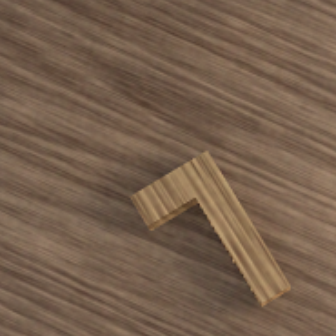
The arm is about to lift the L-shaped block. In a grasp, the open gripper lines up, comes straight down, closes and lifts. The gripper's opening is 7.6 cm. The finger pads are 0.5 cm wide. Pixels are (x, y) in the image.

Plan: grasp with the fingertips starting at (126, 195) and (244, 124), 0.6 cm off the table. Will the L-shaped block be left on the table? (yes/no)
yes
